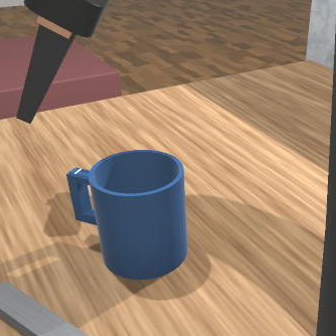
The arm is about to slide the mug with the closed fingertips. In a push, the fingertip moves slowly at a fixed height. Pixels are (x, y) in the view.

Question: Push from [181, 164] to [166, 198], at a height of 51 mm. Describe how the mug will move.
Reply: It slides, and turns clockwise by about 30° (seen from above).
